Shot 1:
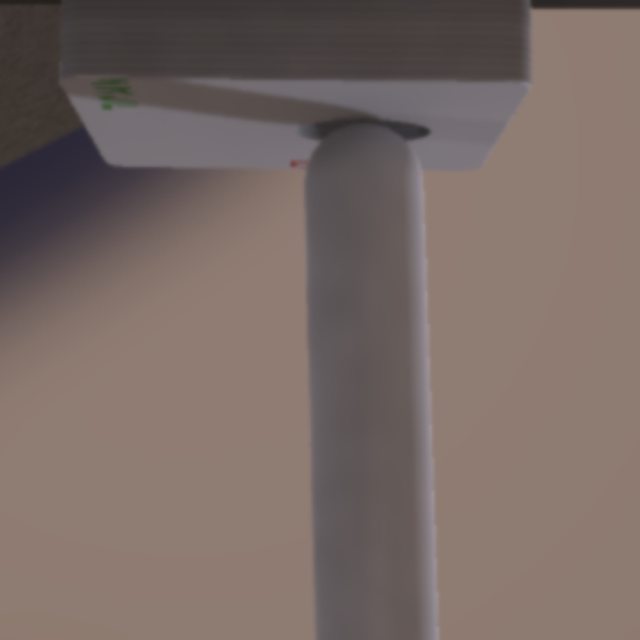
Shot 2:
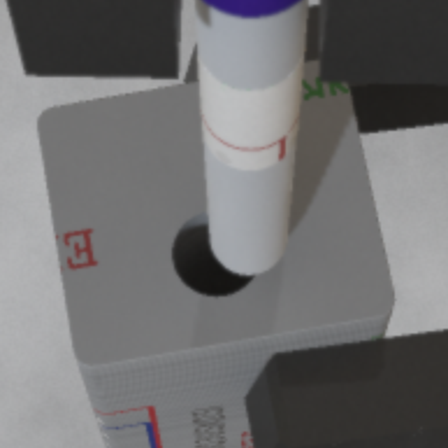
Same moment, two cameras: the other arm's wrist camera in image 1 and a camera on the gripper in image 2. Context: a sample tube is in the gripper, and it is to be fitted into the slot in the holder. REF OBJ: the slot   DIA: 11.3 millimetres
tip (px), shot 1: [361, 125]
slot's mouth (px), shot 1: [363, 132]
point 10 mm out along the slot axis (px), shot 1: [362, 251]
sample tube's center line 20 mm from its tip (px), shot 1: [368, 372]
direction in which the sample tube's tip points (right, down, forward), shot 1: [-0.01, -0.99, 0.16]
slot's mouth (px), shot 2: [216, 253]
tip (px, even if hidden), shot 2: [248, 245]
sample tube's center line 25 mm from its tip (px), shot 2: [249, 189]
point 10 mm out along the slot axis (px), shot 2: [215, 229]
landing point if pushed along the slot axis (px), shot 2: [248, 245]
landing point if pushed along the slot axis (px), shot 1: [361, 122]
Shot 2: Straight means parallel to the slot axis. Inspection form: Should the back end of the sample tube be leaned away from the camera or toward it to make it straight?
The back end should be leaned 2° away from the camera.
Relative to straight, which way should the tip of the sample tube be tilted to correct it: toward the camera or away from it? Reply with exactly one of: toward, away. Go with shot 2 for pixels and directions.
toward
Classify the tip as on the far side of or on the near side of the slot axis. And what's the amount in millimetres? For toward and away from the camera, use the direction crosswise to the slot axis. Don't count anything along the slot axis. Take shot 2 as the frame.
1 mm to the far side
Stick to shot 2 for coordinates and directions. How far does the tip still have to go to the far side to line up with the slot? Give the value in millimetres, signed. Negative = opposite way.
-1
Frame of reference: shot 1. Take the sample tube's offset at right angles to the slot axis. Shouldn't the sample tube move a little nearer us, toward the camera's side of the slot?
No
